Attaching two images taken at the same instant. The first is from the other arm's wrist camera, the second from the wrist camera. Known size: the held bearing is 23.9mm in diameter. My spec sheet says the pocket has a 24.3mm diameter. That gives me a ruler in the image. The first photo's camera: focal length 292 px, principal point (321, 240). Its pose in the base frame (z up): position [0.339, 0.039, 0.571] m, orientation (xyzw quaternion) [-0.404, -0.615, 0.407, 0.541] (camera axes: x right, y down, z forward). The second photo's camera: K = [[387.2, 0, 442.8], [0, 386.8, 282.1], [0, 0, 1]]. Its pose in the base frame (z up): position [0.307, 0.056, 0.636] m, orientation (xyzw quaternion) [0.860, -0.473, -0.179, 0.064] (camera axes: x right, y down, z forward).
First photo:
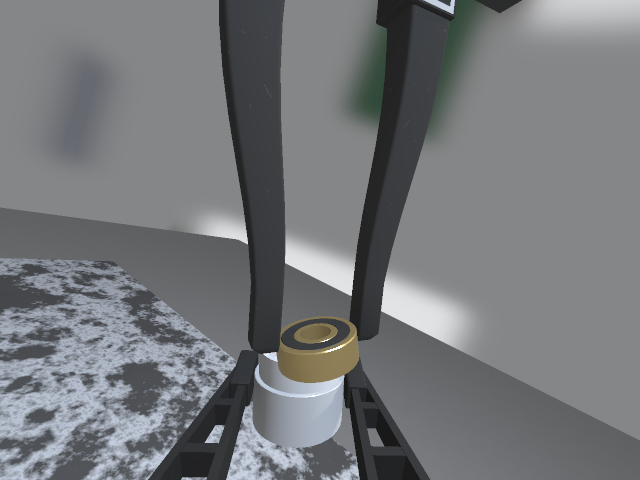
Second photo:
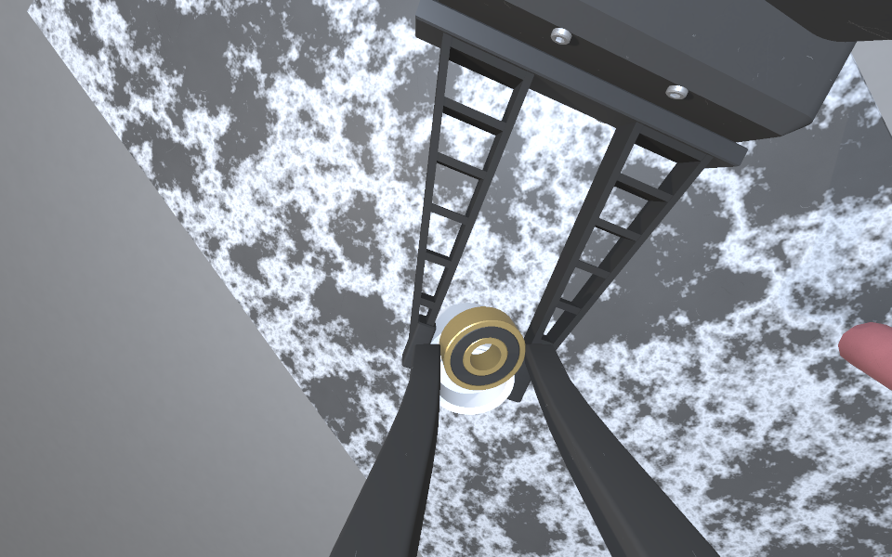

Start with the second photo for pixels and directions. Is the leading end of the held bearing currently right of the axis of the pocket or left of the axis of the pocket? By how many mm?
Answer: 3.8 mm right

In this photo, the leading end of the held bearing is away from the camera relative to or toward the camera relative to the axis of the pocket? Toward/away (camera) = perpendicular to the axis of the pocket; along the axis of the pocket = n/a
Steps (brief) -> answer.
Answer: The second photo: leading end at (478, 341), pocket at (470, 381)
The first photo: leading end at (318, 357), pocket at (301, 345)
Let g be the gap along the axis, d the offset away from the second photo's camera, and s the offset to the right in the second photo
s ≈ 3.8 mm
In the second photo it looks -11.2 mm out along the axis: 0.64 g + 0.77 d - 0.02 s = -11.2
In the first photo it looks -3.1 mm out along the axis: 0.92 g + 0.35 d - 0.19 s = -3.1
Solving: g = 4.3 mm, d = -18.0 mm
Answer: Toward

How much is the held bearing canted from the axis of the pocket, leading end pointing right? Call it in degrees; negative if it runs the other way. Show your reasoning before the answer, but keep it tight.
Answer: Leading end at (478, 341)
10 mm back along its center line: (487, 361)
If it were straight, that would be at (481, 362)
The difference has a component of 6.5 px right
At about 3.64 px/mm, that's 6.5 / 3.64 = 1.8 mm
Its back end leans asin(1.8 / 10) = 10° that way, so its leading end points left
Answer: -10

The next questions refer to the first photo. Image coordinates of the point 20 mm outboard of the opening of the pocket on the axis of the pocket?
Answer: (304, 290)

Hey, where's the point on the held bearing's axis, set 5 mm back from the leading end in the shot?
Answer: (316, 341)

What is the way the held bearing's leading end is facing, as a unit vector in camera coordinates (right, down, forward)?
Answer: [0.11, 0.99, 0.13]

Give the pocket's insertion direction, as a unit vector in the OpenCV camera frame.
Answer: [-0.06, 1.00, 0.06]

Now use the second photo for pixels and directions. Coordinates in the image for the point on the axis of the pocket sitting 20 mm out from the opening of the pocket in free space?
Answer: (475, 427)

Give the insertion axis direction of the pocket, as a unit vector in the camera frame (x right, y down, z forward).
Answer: [0.00, -0.42, 0.91]

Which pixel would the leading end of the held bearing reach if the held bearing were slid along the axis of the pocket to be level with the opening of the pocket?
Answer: (477, 333)

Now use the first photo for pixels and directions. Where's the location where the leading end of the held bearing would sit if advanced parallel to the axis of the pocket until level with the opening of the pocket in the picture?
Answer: (317, 371)

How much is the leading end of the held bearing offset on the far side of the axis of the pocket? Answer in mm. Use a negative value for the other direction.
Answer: -17.4

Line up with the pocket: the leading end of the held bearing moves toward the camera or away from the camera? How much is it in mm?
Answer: 17.4 mm away
